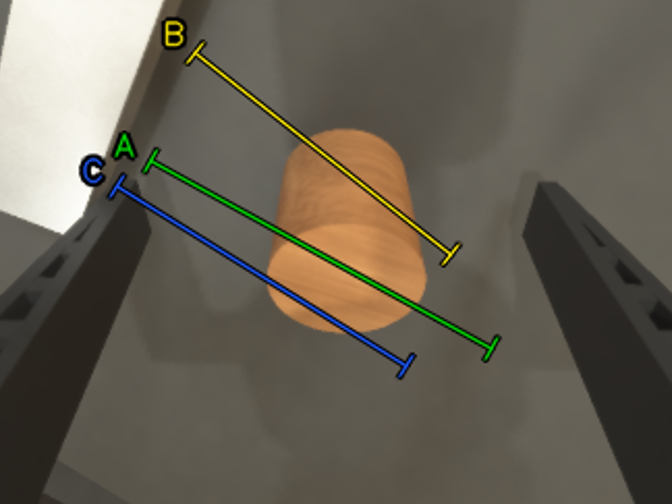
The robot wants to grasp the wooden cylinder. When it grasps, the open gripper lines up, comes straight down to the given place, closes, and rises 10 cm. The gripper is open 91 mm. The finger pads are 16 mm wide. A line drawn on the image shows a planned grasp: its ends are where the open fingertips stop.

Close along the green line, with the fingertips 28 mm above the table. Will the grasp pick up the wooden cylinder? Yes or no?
Yes
